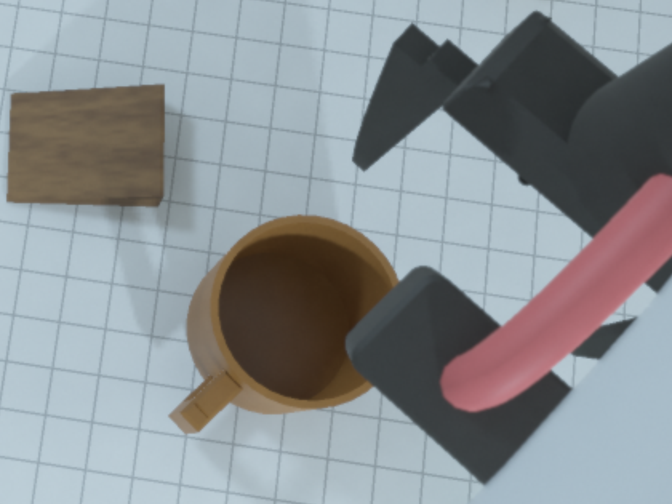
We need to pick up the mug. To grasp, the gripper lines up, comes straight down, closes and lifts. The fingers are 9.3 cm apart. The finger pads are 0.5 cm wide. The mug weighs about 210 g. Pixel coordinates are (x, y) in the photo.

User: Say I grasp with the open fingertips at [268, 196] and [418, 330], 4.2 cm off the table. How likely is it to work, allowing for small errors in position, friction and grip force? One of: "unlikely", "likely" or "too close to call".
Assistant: unlikely
